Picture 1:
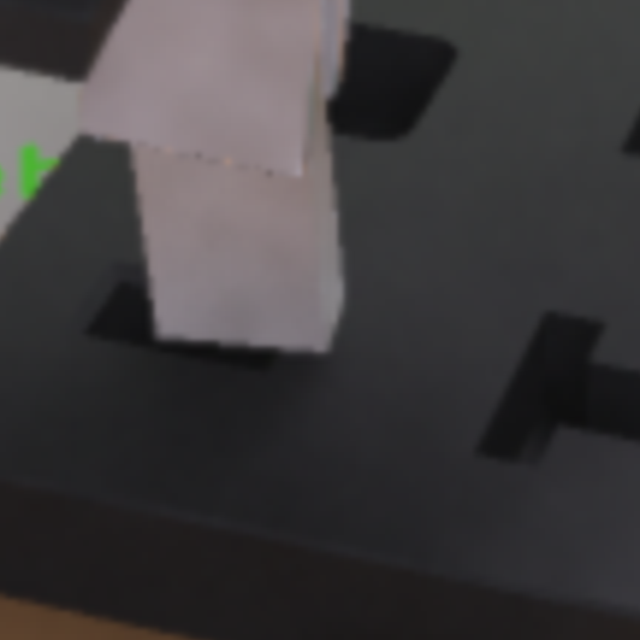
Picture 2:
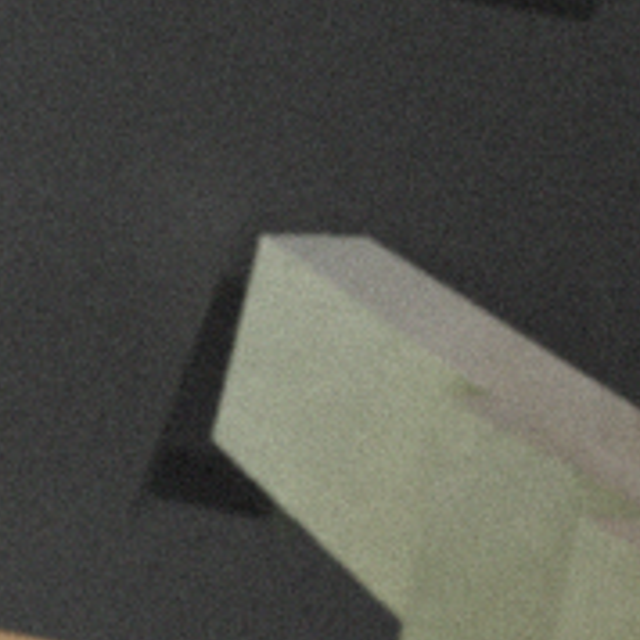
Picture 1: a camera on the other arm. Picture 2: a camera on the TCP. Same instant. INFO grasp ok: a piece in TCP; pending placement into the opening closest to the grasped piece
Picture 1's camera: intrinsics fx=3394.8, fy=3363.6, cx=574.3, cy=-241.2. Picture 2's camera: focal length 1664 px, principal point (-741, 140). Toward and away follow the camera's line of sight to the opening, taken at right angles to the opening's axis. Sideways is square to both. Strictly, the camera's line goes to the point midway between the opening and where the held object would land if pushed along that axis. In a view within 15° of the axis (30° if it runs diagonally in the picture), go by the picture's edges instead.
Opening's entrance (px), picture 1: (187, 315)
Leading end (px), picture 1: (251, 318)
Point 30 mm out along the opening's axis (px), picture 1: (175, 57)
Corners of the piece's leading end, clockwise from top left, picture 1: (178, 284), (344, 299), (327, 354), (158, 338)
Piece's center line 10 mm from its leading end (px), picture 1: (242, 242)
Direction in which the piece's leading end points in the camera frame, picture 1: [0.03, 0.82, 0.57]
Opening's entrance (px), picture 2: (255, 413)
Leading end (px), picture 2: (285, 338)
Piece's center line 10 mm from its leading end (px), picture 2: (370, 405)
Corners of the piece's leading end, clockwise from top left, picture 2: (259, 233), (364, 235), (310, 439), (210, 437)
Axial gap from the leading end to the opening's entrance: 1 mm
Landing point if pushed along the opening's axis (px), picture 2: (281, 334)
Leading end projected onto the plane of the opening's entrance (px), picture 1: (252, 325)
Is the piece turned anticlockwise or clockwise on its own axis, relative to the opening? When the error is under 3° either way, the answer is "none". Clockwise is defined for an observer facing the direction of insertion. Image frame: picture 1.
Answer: Anticlockwise
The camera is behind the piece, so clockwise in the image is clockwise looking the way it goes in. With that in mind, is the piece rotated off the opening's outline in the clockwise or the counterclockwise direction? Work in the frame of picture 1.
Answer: It's rotated off in the counterclockwise direction.
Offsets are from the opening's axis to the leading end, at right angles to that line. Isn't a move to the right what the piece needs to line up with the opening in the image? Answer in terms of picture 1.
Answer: No
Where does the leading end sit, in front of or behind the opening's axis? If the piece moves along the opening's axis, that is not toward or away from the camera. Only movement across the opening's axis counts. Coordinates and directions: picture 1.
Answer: In front
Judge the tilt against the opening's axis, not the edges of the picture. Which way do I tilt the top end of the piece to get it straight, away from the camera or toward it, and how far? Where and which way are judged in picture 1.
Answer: Away from the camera, 6.3 degrees
